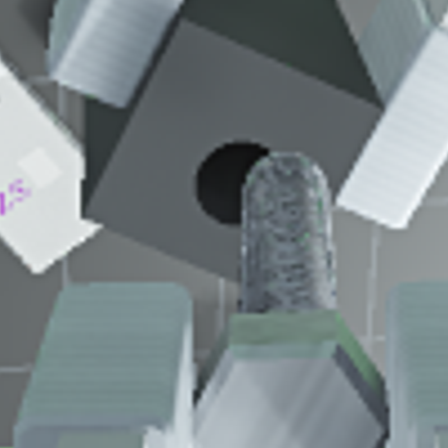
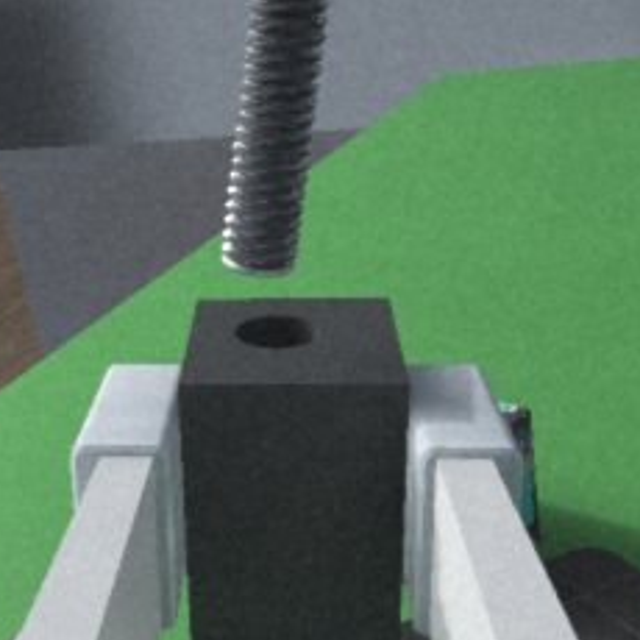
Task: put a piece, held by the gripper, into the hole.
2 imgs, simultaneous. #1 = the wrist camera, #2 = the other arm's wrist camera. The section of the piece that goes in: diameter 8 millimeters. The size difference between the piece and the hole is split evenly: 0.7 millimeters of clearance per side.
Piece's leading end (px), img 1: (286, 189)
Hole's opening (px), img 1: (240, 184)
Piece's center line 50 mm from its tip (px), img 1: (288, 419)
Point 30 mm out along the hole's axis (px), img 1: (268, 320)
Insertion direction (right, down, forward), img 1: [-0.03, -0.38, 0.92]
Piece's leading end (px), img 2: (258, 264)
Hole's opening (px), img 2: (276, 331)
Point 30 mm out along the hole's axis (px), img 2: (274, 54)
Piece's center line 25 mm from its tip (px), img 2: (288, 15)
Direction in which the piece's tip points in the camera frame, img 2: [-0.09, 0.91, 0.40]
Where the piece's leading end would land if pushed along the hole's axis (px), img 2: (260, 348)
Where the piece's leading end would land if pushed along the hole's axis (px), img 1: (276, 152)
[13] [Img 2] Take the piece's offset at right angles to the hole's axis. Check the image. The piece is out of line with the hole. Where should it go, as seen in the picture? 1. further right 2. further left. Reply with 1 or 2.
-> 1
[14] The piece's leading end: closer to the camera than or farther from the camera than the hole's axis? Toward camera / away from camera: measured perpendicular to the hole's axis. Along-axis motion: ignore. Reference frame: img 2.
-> Closer
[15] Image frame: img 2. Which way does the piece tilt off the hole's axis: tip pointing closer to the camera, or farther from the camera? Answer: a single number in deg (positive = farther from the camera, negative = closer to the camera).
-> 2
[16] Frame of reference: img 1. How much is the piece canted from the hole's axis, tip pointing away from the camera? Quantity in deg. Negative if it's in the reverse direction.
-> 6
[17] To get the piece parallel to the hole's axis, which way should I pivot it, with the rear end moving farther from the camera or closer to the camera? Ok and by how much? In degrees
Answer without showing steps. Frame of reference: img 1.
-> Farther, 6 degrees
